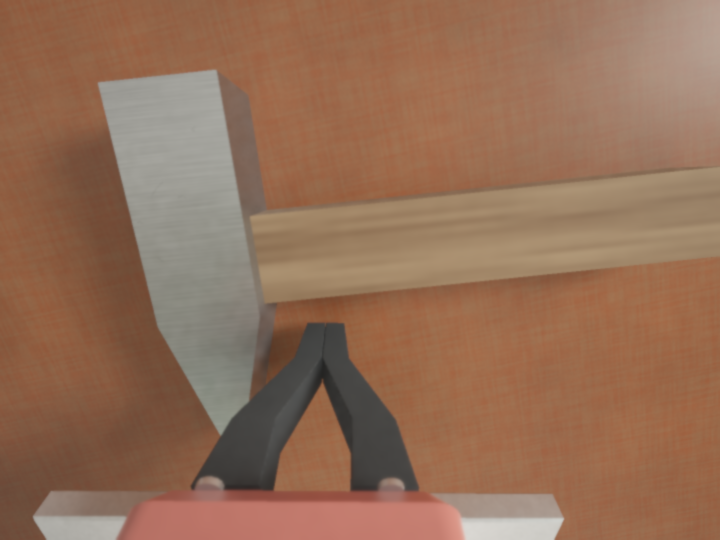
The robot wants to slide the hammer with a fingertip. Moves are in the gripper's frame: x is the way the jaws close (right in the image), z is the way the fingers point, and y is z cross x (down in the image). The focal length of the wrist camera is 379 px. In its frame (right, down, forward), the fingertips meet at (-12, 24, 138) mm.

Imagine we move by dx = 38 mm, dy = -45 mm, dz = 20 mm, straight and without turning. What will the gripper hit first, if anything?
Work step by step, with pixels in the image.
Path of the gripper's tip: (326, 335) to (433, 202)
Height above the table: 7 mm to -1 mm
After 19 mm, a finger hits the hammer at (341, 281).
Answer: The hammer

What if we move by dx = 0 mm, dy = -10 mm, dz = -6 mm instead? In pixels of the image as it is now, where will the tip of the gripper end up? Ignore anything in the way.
(324, 322)

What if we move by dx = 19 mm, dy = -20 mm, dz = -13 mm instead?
(384, 309)

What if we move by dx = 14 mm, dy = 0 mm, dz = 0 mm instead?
(364, 335)

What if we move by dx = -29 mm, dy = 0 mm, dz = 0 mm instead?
(246, 333)

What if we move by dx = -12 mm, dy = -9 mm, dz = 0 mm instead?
(290, 314)
